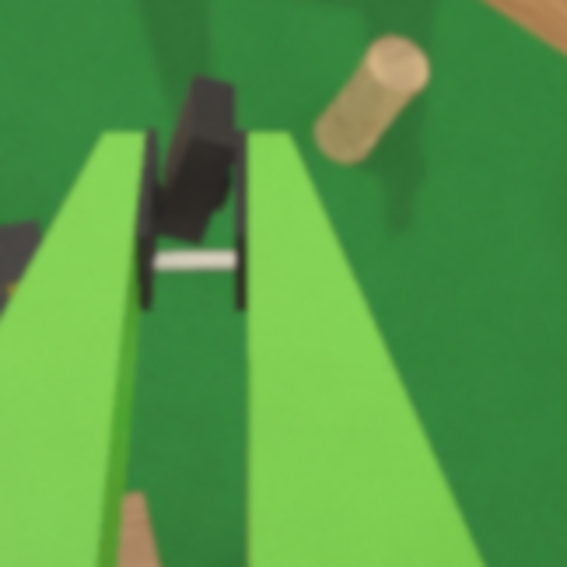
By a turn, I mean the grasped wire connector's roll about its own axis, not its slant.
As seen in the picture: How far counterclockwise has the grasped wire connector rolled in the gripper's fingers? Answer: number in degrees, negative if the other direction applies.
-18

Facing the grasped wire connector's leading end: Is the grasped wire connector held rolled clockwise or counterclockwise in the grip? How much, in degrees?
Counterclockwise, 18°

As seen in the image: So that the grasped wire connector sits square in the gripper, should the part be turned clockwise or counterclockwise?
Counterclockwise
